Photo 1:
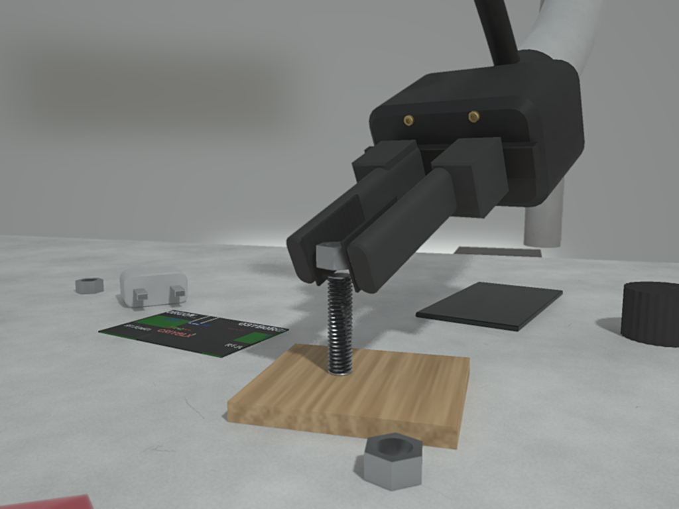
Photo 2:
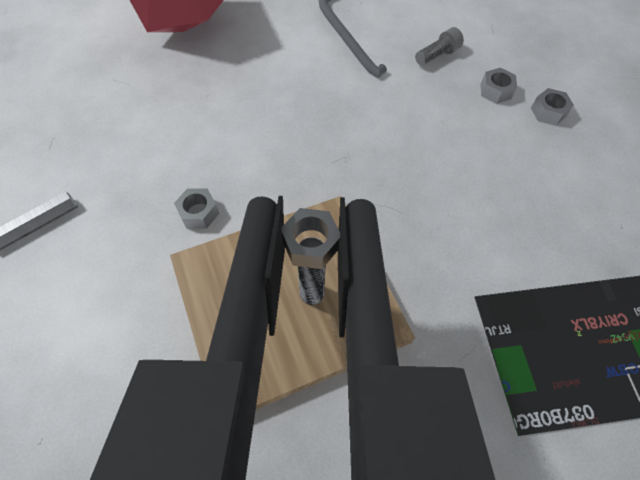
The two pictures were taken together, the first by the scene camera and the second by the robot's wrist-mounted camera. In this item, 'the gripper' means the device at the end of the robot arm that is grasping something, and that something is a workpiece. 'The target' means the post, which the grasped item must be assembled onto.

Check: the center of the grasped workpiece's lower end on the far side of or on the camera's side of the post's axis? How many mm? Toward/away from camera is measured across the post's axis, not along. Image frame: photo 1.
0.0 mm
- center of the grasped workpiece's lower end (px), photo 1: (340, 266)
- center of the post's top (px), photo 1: (340, 274)
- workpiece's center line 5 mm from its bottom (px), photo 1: (340, 253)
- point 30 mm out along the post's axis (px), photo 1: (339, 196)
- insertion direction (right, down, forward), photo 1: [0.00, 0.99, 0.15]
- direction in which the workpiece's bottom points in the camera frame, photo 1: [0.00, 0.99, 0.15]
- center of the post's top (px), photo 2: (311, 249)
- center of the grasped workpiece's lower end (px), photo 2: (311, 245)
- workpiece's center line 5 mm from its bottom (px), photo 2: (311, 237)
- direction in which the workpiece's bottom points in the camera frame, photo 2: [-0.01, 0.48, 0.88]
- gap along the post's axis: 3.2 mm
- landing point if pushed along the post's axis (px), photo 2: (311, 249)
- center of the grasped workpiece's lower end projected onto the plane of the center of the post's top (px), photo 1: (340, 274)
